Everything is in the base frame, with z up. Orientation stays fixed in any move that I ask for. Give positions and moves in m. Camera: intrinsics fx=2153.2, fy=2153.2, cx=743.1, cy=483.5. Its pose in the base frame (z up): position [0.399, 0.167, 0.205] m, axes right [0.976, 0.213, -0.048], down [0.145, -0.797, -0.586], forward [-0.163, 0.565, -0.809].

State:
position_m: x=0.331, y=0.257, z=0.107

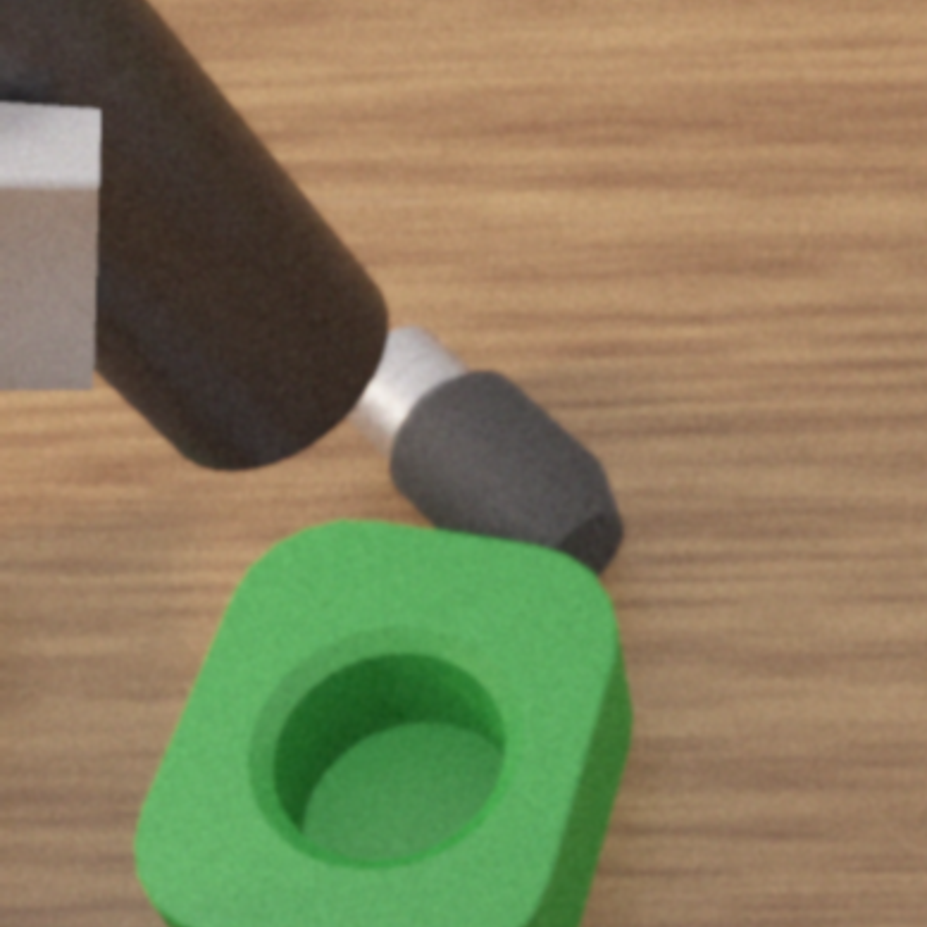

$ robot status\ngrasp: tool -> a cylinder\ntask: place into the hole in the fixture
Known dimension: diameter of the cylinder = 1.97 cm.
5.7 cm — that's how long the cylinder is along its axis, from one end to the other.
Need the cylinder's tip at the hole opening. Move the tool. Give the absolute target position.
x=0.328, y=0.258, z=0.045
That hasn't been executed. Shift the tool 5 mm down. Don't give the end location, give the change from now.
x=0.000, y=0.000, z=-0.005
